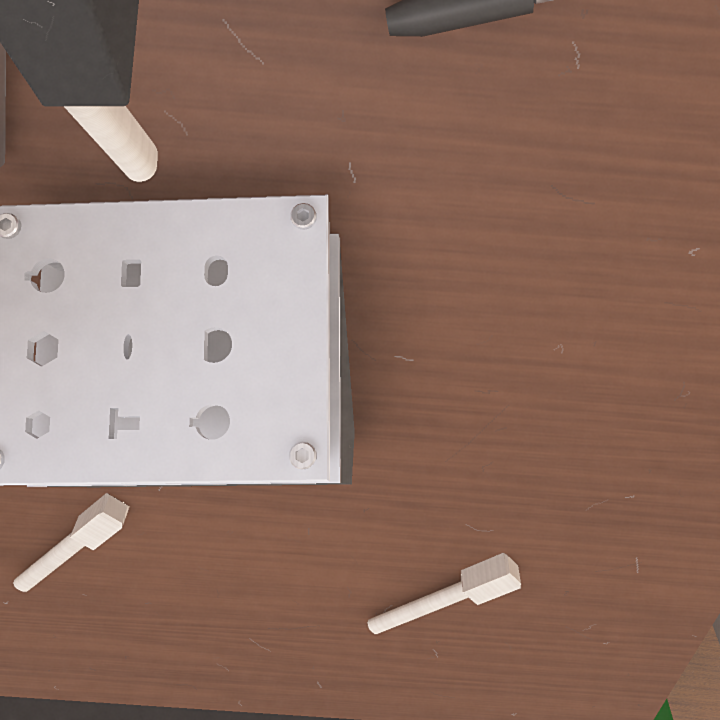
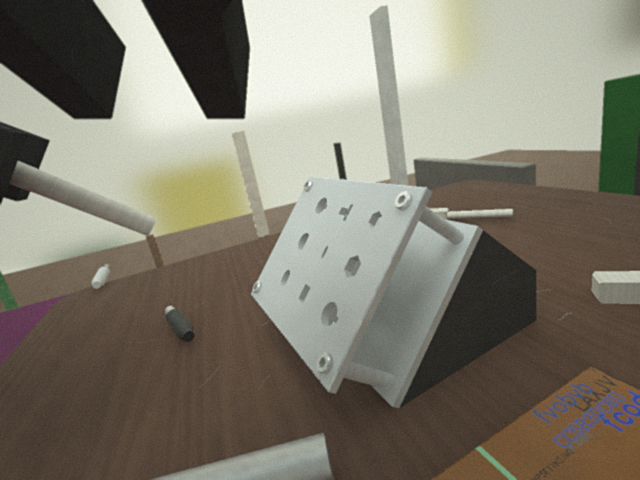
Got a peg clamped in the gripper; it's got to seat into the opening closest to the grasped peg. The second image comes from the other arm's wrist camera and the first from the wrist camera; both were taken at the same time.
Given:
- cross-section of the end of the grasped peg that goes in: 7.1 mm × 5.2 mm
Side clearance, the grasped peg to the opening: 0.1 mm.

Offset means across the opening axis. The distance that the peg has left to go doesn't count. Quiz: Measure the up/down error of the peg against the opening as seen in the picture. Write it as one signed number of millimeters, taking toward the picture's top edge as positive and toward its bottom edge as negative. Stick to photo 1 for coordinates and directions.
+1.6 mm
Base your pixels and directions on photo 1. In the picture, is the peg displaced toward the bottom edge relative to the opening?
No
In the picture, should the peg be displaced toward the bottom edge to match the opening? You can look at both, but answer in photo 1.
Yes
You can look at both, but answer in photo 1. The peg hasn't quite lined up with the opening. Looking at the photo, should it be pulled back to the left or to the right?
It should be pulled back to the left.
